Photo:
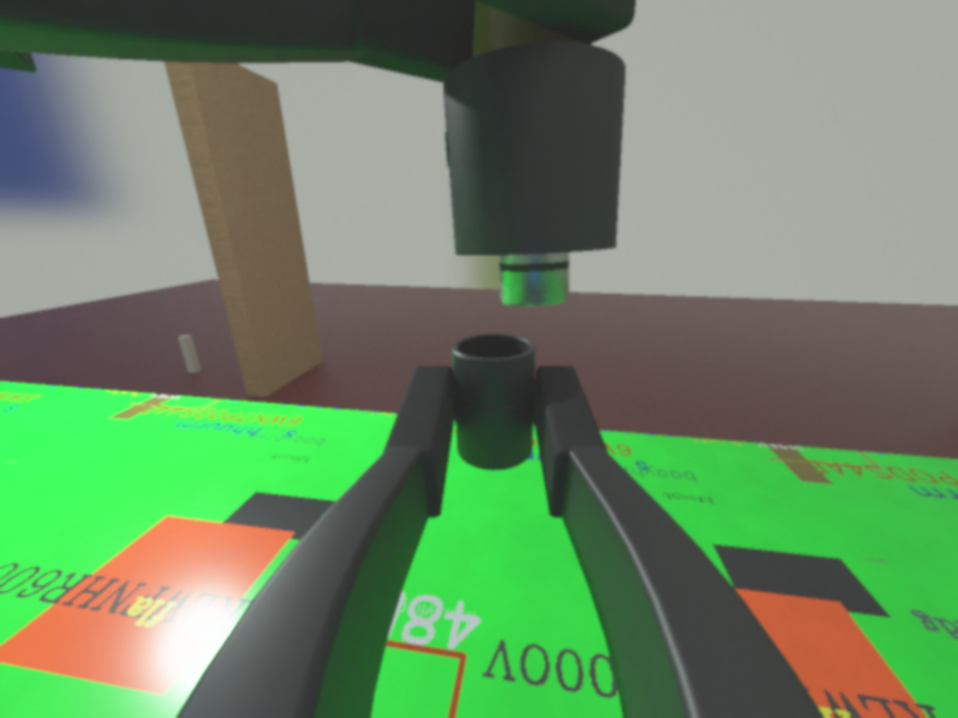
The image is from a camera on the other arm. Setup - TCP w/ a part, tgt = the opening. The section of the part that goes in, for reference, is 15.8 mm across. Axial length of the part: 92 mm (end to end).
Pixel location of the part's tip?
(534, 300)
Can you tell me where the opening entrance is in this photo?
(493, 345)
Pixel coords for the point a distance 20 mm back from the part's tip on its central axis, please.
(533, 207)
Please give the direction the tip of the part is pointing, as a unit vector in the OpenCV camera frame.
[0.05, 0.95, 0.31]
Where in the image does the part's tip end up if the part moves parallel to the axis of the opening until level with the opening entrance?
(532, 348)
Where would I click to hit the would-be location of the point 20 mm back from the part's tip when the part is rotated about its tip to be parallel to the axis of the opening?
(537, 207)
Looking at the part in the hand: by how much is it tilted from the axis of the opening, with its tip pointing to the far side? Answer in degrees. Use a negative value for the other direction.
-3
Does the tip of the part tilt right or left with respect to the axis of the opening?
right
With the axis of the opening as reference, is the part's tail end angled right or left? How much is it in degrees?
left, 2°
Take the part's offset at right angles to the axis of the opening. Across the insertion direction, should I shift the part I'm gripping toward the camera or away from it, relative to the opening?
I should shift it away from the camera.
